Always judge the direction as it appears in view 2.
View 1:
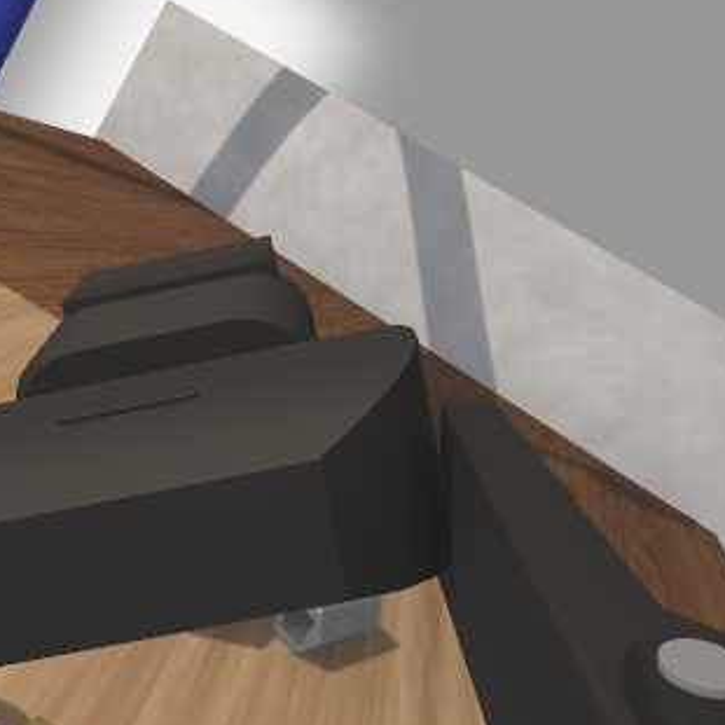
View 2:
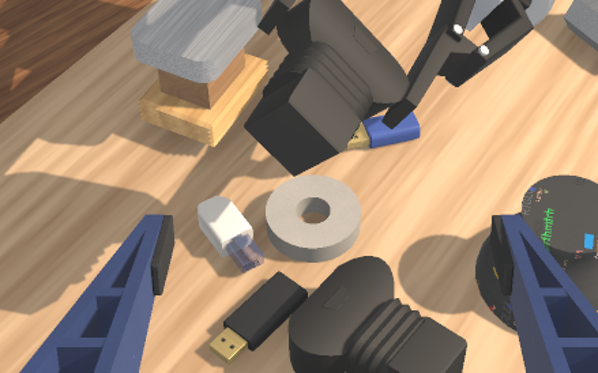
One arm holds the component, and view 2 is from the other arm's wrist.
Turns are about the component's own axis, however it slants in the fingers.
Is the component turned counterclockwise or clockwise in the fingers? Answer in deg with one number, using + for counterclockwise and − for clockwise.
-12
